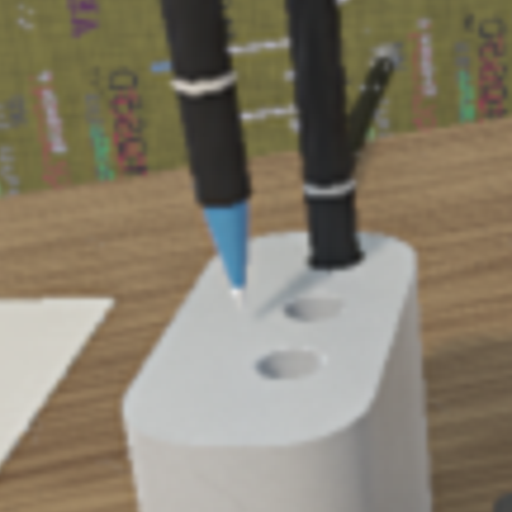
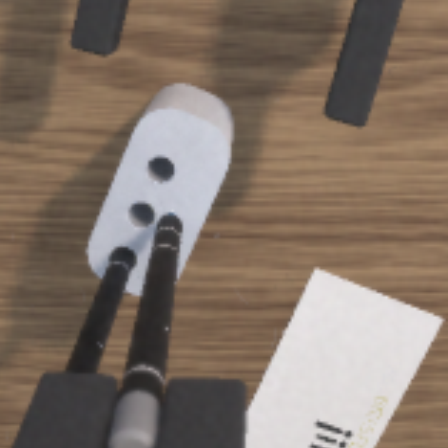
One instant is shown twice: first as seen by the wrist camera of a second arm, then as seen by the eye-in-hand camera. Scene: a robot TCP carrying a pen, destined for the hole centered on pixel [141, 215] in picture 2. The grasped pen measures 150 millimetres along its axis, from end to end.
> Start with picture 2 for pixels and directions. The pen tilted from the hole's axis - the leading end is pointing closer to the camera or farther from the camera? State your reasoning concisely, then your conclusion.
If it were straight, the pen would be seen about 18° from end-on
It's seen about 14° from end-on
Its rear end leans 18 - 14 = 4° closer to the camera, so its leading end points farther from the camera
Answer: Farther
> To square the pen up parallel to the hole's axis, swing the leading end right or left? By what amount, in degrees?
1° right
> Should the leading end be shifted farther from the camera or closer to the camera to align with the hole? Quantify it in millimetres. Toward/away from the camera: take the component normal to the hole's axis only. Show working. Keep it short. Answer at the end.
Picture 2: leading end at [172, 212], hole at [141, 215]
Picture 1: leading end at [243, 312], hole at [314, 306]
Let g be the gap along the axis, d the offset away from picture 2's camera, and s the offset to the right in picture 2
s ≈ 8.6 mm
In picture 2 it looks -4.4 mm out along the axis: 0.32 g + 0.95 d - 0.05 s = -4.4
In picture 1 it looks 0.2 mm out along the axis: 0.9 g + 0.43 d + 0.07 s = 0.2
Solving: g = 1.8 mm, d = -4.8 mm
Answer: 4.8 mm farther
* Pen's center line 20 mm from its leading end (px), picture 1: [220, 175]
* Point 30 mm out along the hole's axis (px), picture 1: [292, 92]
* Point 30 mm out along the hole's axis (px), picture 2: [128, 248]
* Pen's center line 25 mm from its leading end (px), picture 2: [168, 233]
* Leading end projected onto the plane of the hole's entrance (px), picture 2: [172, 210]
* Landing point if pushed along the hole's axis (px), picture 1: [245, 324]
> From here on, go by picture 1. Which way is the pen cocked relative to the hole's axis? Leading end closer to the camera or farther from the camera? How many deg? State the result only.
4° farther
